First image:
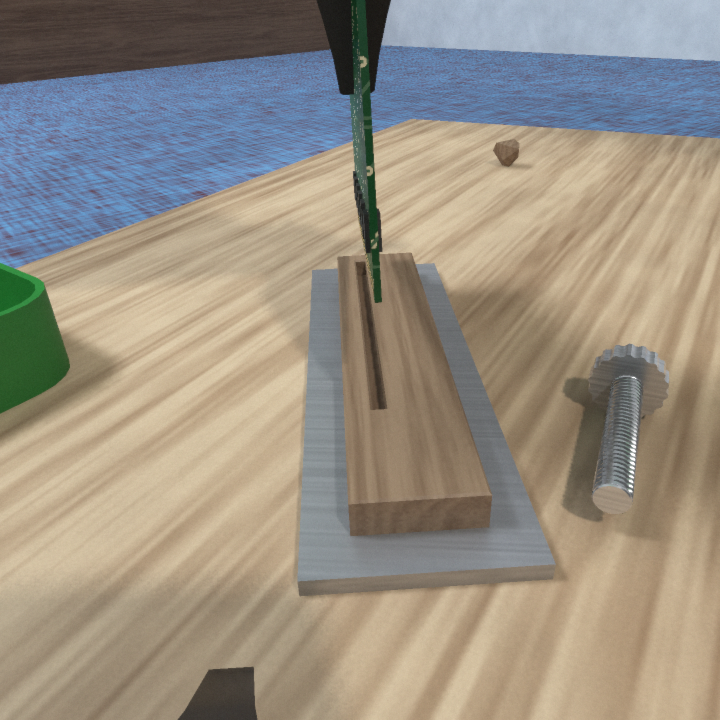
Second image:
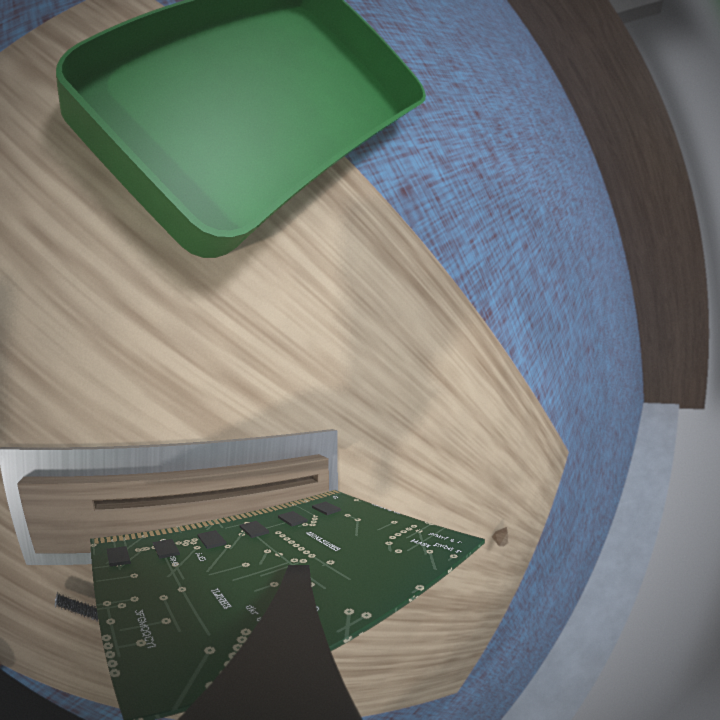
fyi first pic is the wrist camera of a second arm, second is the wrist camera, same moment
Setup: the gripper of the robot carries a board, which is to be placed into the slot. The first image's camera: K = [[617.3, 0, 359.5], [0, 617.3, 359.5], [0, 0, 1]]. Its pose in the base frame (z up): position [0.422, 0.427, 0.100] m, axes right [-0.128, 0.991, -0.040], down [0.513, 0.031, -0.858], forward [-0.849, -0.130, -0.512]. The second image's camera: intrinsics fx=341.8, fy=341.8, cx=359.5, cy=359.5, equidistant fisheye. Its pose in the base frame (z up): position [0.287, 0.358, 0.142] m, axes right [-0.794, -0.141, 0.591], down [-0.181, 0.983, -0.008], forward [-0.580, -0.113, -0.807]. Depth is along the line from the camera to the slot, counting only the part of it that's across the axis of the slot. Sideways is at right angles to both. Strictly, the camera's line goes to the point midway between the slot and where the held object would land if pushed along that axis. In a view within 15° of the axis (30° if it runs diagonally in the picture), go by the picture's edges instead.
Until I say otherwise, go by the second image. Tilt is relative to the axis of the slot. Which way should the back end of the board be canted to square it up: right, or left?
It should be canted left.

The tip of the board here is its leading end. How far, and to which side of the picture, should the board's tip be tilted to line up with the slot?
7° to the right
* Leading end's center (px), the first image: [367, 251]
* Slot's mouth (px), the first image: [368, 318]
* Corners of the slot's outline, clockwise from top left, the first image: [355, 261], [365, 260], [387, 406], [372, 407]
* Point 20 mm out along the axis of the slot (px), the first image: [365, 256]
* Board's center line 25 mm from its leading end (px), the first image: [361, 161]
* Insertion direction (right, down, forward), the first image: [0.04, 0.86, 0.51]
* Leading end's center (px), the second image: [227, 518]
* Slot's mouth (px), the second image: [213, 495]
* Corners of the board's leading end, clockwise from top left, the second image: [97, 537], [330, 490], [330, 494], [98, 542]
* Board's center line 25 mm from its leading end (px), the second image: [261, 549]
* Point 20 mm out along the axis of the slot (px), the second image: [226, 515]
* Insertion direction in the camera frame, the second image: [-0.59, 0.01, 0.81]
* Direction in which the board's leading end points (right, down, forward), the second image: [-0.68, 0.03, 0.73]
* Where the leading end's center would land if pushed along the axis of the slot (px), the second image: [212, 496]
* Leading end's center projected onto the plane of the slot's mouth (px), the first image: [369, 318]

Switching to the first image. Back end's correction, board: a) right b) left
a

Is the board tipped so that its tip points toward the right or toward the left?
Its tip points toward the right.
